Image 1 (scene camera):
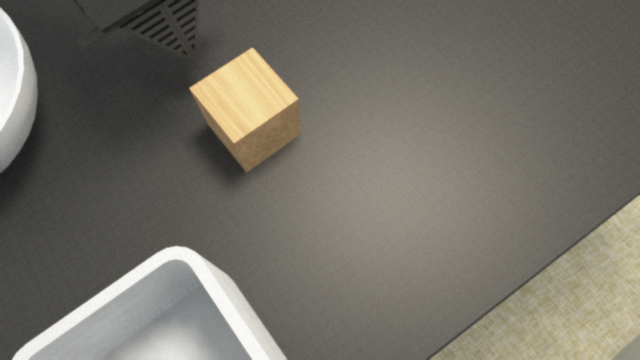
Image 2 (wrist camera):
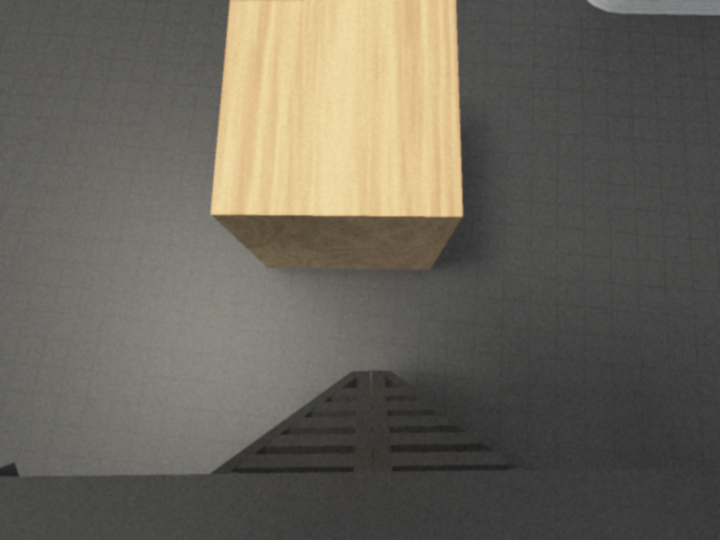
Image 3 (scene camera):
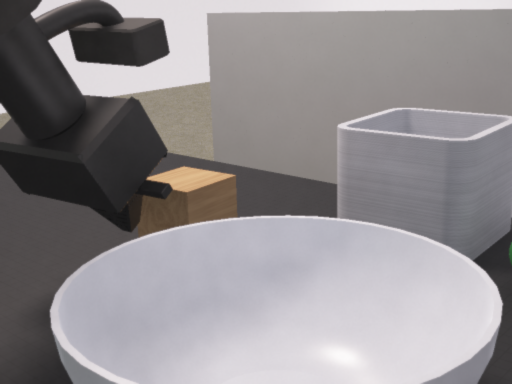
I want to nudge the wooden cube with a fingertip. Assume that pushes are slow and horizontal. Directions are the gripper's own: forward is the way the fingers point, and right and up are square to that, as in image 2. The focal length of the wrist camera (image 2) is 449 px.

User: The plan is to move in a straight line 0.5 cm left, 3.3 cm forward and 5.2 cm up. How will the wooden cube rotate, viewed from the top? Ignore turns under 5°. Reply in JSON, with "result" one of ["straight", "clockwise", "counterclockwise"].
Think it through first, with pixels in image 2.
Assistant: The push goes from (371, 389) to (346, 148).
In image 2, it goes mostly up.
The center of mass is at (345, 156). Projected to the push's height, it's at (343, 140).
The push's line passes through the center of mass.
Pushing up, through the center of mass, slides it with almost no turn.
Answer: {"result": "straight"}
